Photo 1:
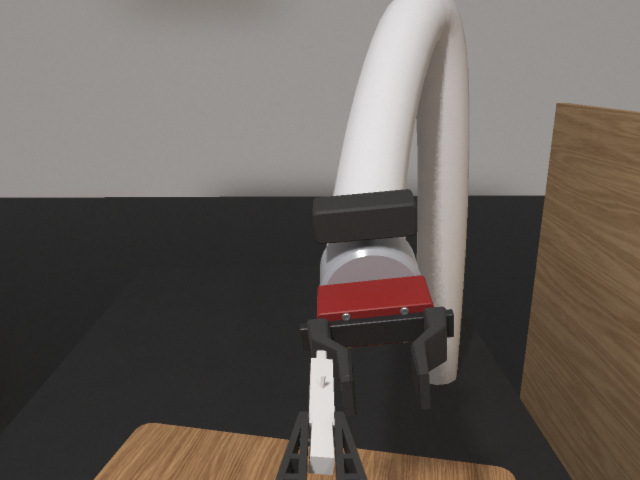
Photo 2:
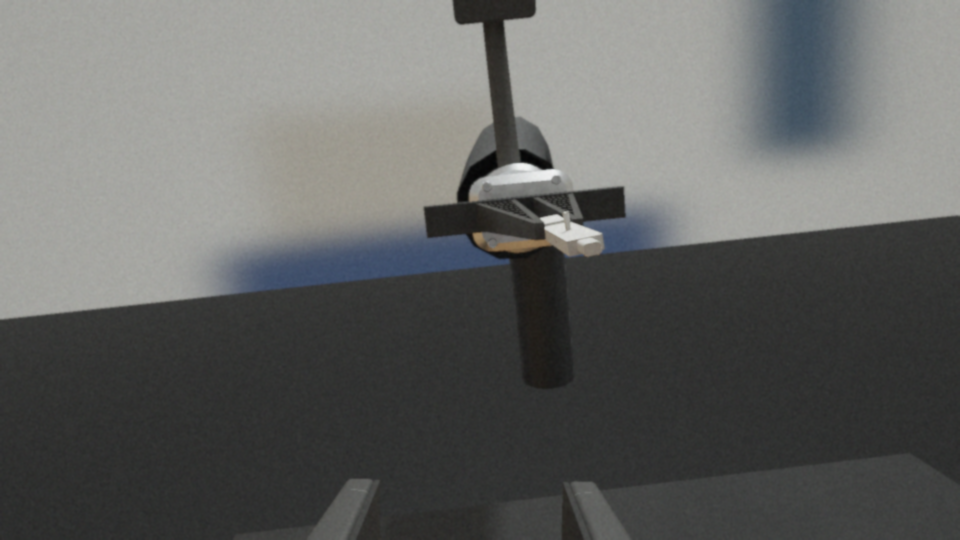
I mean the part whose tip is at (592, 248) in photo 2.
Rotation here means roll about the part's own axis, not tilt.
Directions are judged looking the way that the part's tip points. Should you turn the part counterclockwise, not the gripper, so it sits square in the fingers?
yes
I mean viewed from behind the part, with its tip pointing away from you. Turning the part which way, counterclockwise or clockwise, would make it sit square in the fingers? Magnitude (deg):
counterclockwise, 5.7°
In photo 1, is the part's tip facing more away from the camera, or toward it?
away
